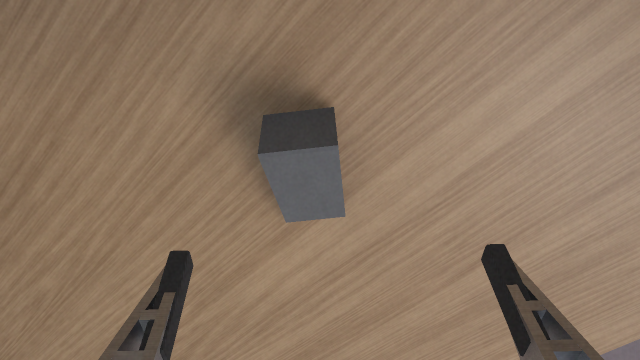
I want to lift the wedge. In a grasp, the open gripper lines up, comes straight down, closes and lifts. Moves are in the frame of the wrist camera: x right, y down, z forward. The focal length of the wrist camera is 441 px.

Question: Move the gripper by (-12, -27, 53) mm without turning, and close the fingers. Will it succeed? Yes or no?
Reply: Yes
